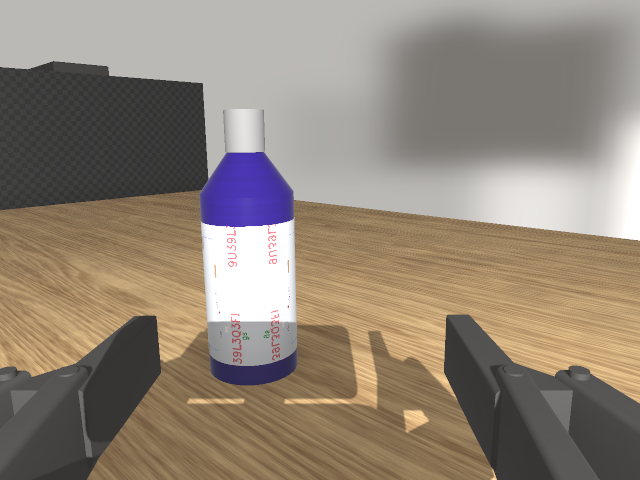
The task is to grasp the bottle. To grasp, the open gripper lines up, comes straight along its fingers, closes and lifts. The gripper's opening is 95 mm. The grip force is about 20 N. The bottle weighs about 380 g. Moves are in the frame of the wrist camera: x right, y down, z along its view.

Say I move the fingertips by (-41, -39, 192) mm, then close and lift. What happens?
It's held firmly, and lifts cleanly.

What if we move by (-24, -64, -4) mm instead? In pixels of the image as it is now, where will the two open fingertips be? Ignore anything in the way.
(80, 152) and (372, 149)

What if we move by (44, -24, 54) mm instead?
(299, 264) and (514, 263)

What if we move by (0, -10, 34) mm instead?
(186, 302) and (423, 301)

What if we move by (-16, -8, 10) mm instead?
(124, 315) and (393, 314)

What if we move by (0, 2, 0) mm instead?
(158, 351) and (445, 350)

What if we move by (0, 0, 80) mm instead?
(212, 310) and (403, 309)

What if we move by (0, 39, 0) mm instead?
(158, 462) and (445, 462)
